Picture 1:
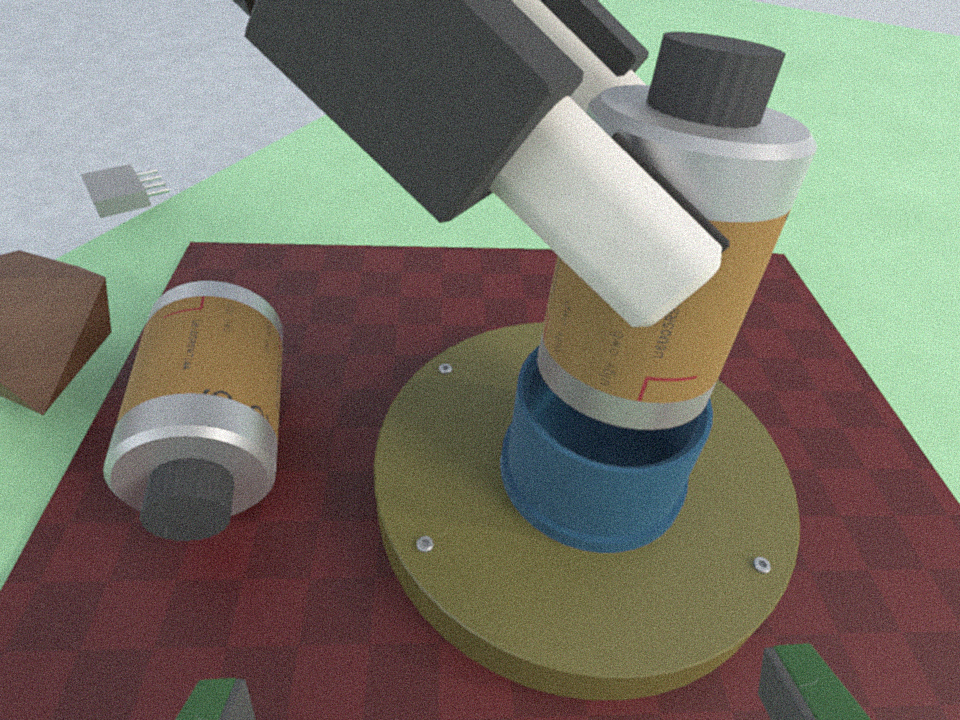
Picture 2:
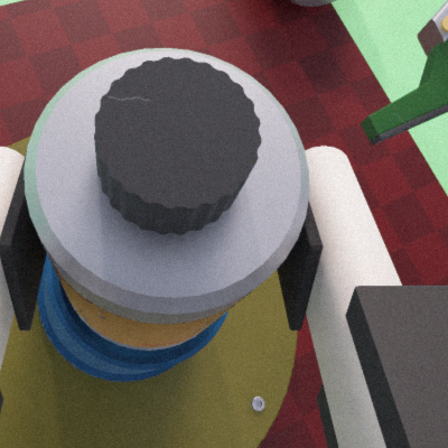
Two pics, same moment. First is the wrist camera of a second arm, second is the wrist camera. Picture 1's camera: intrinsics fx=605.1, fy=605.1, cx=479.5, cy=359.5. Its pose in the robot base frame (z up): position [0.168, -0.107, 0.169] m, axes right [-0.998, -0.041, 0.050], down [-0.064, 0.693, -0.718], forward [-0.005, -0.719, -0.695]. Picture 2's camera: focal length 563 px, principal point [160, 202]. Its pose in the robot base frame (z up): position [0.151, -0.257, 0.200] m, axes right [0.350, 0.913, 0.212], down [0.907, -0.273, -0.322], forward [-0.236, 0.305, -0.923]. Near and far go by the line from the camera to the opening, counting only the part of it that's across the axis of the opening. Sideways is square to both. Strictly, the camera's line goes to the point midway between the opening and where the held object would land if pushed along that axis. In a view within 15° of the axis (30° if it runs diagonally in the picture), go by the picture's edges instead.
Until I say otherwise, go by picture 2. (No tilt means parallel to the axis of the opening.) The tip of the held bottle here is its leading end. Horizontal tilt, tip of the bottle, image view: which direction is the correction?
Left
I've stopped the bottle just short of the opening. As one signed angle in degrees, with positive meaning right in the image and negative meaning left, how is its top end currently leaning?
-8.1°
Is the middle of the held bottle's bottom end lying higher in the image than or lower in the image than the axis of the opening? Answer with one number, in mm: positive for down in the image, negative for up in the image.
0
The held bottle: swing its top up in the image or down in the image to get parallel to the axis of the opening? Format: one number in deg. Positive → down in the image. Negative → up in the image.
0.0
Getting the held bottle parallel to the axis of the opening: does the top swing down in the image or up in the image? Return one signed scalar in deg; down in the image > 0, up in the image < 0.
0.0
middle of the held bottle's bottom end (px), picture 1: [620, 376]
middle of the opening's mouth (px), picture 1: [613, 392]
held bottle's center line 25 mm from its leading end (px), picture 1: [645, 293]
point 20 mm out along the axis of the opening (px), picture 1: [630, 337]
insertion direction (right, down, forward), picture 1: [-0.05, 0.72, 0.69]
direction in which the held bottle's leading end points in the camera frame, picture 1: [-0.11, 0.80, 0.59]
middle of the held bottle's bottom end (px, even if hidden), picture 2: [147, 264]
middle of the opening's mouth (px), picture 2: [143, 270]
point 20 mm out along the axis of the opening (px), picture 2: [159, 253]
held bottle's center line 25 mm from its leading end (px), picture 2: [153, 238]
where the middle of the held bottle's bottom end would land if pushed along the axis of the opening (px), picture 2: [143, 269]
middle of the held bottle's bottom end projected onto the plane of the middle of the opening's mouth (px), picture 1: [615, 393]
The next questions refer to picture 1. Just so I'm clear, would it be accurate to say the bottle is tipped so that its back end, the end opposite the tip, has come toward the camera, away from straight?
No
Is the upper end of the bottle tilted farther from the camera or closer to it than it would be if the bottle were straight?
farther
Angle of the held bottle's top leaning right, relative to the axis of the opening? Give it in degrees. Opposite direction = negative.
0.4
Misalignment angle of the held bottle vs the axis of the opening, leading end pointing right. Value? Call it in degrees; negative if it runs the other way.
-0.4
